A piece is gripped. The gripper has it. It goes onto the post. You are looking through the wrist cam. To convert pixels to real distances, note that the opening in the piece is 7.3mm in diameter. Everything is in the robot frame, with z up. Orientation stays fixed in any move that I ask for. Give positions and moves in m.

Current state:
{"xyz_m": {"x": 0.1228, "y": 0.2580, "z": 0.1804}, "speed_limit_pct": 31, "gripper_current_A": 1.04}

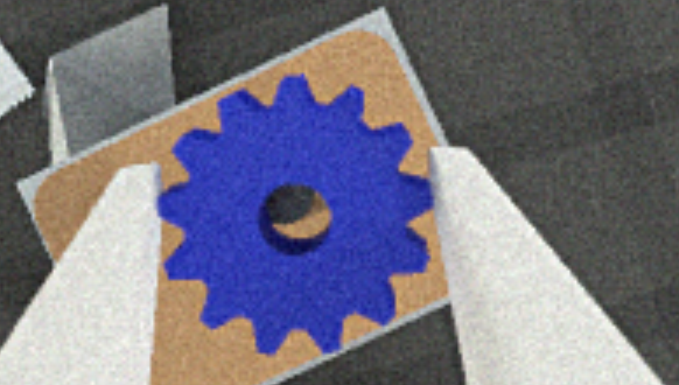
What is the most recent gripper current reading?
1.04 A

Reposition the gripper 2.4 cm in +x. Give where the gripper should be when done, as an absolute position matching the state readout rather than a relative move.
{"x": 0.1468, "y": 0.2580, "z": 0.1804}
